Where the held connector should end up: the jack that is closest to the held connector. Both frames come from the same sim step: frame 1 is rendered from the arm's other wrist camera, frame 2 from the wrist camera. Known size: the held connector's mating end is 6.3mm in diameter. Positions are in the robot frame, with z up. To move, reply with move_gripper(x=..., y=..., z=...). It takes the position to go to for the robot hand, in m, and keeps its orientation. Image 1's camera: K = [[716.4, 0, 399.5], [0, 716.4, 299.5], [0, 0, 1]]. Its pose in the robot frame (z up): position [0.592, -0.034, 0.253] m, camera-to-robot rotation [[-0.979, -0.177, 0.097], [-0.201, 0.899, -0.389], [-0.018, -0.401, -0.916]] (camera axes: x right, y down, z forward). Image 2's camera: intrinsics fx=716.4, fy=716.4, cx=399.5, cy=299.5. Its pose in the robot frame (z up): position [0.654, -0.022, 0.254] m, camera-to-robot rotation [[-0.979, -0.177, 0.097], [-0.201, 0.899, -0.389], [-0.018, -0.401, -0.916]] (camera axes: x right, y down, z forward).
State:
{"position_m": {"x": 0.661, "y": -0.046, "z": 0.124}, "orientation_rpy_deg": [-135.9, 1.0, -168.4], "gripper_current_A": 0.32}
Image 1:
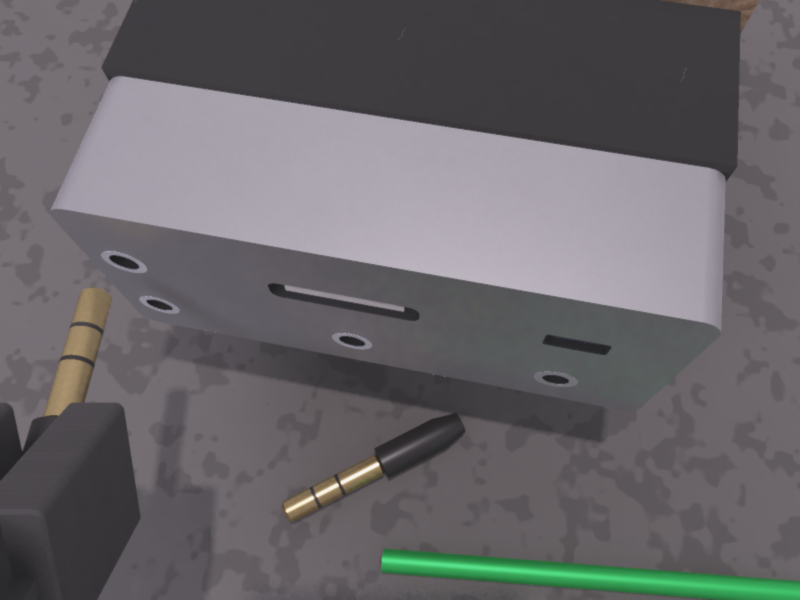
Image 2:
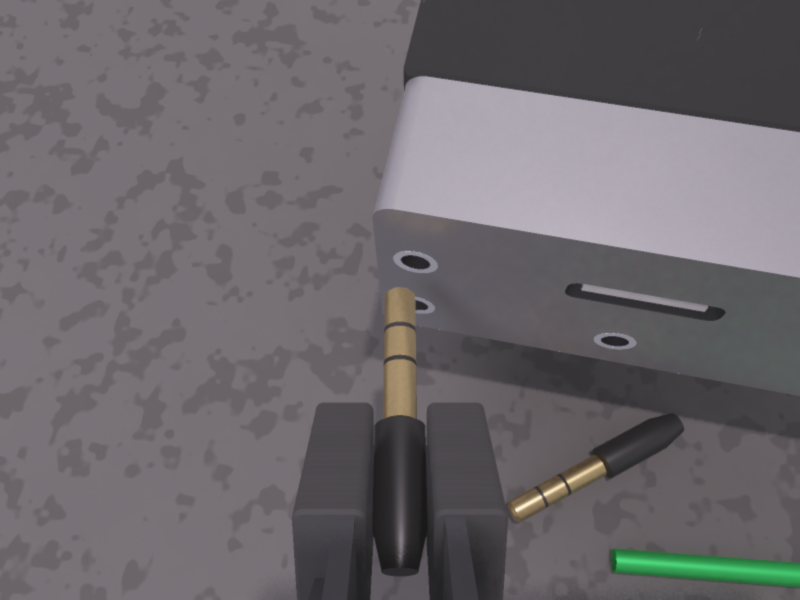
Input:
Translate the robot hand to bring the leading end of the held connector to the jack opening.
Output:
move_gripper(x=0.659, y=-0.055, z=0.121)
